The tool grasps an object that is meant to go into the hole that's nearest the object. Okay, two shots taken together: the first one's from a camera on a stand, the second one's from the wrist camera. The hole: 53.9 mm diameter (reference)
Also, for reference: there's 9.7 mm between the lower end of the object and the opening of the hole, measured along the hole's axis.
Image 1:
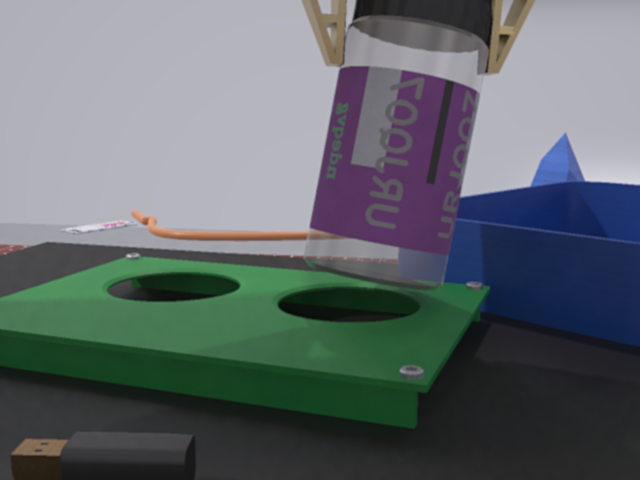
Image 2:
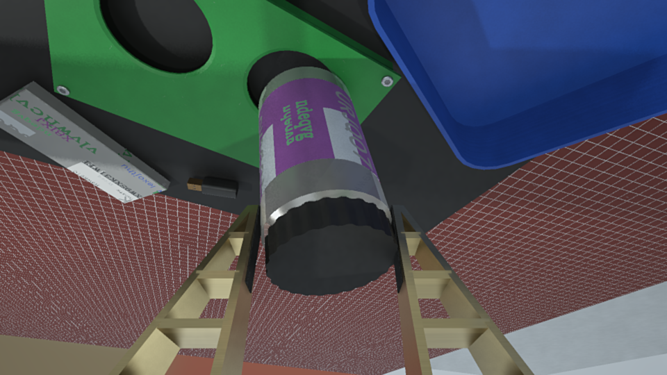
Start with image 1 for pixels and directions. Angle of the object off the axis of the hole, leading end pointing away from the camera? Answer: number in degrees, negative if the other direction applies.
-8

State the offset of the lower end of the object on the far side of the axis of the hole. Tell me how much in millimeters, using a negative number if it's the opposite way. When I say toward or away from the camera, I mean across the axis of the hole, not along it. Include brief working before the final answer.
Image 1: leading end at (371, 276), hole at (348, 300)
Image 2: leading end at (305, 107), hole at (292, 93)
Let g be the gap along the axis, d the offset away from image 1's camera, and s the offset to the right in image 1
s ≈ 8.5 mm
In image 1 it looks 9.2 mm out along the axis: 0.97 g + 0.26 d = 9.2
In image 2 it looks 6.1 mm out along the axis: 0.62 g - 0.78 d - 0.02 s = 6.1
Solving: g = 9.6 mm, d = -0.4 mm
Answer: -0.4

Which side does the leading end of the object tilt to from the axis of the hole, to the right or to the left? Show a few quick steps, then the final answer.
Leading end at (371, 276)
50 mm back along its center line: (397, 144)
If it were straight, that would be at (373, 141)
The difference has a component of 24.1 px to the right
At about 2.74 px/mm, that's 24.1 / 2.74 = 8.8 mm
Its rear end leans asin(8.8 / 50) = 10° that way, so its leading end points to the left
Answer: Left

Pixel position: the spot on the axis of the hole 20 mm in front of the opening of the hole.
(349, 248)

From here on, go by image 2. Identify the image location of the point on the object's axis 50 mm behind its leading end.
(316, 167)

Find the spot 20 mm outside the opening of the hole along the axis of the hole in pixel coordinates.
(288, 116)

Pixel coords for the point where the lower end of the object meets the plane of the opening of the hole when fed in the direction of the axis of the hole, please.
(306, 97)

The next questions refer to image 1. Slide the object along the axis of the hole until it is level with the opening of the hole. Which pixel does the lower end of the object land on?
(371, 301)
